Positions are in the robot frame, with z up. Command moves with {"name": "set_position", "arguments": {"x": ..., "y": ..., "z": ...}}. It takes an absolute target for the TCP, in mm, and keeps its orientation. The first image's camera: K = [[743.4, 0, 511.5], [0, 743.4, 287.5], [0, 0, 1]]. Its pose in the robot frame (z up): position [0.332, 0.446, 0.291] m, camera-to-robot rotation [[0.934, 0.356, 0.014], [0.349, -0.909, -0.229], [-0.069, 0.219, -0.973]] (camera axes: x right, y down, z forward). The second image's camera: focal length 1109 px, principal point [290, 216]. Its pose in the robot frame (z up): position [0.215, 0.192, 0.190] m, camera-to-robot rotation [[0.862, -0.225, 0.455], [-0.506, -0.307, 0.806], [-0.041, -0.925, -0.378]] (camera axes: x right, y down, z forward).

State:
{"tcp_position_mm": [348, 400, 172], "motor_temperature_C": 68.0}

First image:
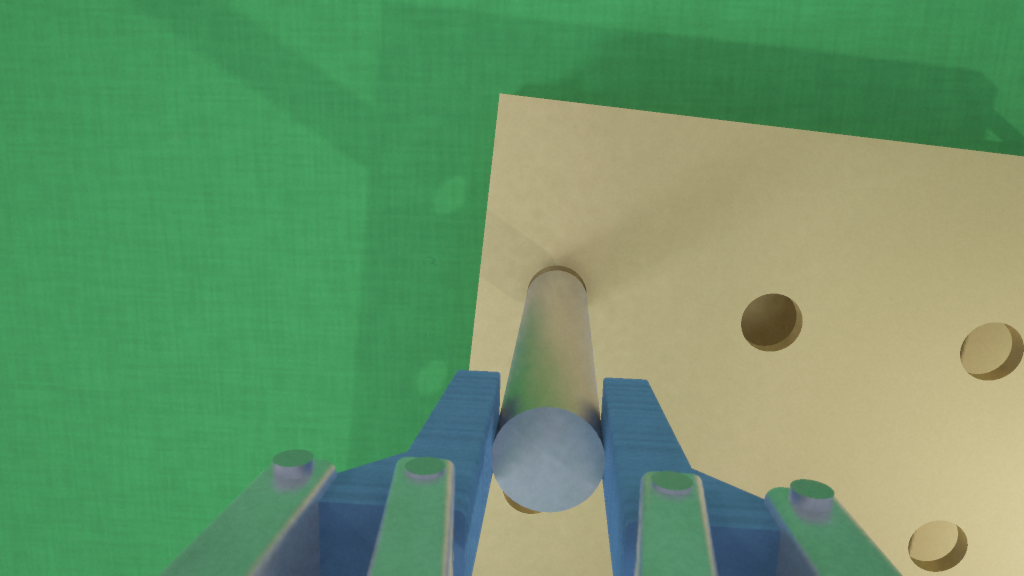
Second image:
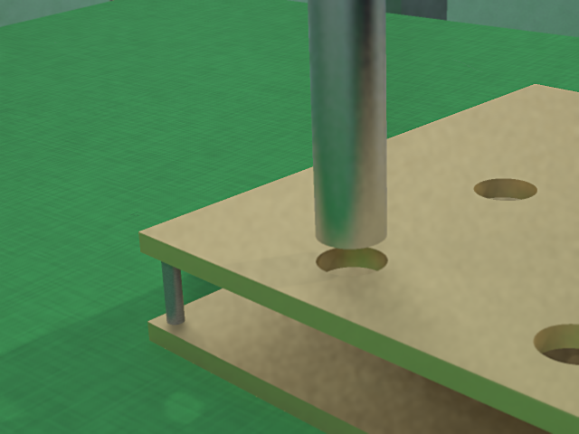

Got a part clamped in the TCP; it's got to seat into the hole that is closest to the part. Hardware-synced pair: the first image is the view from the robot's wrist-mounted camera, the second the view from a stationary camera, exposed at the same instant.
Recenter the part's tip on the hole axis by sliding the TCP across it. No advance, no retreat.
{"name": "set_position", "arguments": {"x": 348, "y": 400, "z": 172}}
